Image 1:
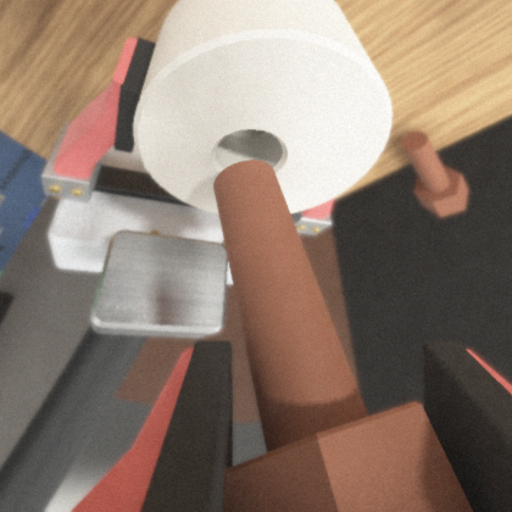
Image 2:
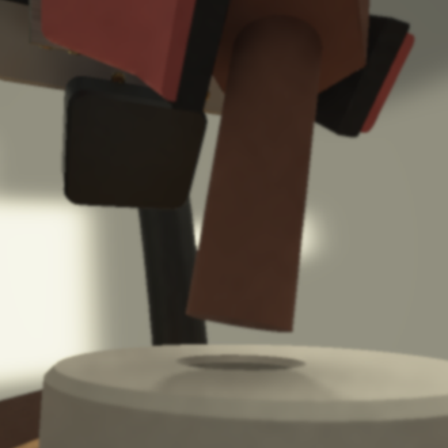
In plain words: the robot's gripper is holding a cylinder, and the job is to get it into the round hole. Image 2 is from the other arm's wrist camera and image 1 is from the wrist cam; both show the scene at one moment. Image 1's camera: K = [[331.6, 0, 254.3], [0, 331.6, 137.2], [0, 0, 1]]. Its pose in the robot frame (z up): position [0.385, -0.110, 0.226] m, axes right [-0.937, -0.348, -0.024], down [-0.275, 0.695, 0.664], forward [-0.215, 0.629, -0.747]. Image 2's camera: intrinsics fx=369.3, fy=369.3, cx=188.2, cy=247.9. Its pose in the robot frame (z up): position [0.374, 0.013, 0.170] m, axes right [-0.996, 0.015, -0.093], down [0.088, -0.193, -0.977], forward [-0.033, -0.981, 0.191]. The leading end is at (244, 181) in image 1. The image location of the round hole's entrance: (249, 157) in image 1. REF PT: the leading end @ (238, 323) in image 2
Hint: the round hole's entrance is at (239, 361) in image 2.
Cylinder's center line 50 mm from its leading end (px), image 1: (315, 425)
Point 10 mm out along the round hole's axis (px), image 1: (251, 187)
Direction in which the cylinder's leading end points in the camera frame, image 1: [-0.24, -0.68, 0.70]
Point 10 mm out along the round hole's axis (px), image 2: (237, 299)
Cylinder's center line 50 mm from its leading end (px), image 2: (275, 59)
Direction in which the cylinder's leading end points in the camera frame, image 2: [-0.17, 0.95, -0.24]
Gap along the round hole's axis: 6.1 mm
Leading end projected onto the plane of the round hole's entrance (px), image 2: (238, 363)
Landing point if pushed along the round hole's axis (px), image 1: (243, 164)

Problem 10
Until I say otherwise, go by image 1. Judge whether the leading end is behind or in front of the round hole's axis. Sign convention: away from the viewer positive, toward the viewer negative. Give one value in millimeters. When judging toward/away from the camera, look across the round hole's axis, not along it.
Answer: 2.8

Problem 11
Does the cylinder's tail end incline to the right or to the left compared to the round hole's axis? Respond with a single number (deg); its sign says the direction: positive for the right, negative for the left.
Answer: 11

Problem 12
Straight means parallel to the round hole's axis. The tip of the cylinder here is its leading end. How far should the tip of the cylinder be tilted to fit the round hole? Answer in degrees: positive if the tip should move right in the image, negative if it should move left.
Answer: +11°

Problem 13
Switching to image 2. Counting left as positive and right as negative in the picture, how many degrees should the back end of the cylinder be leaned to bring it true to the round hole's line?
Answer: 9°

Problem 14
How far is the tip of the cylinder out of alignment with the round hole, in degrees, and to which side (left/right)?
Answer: 9 degrees, left
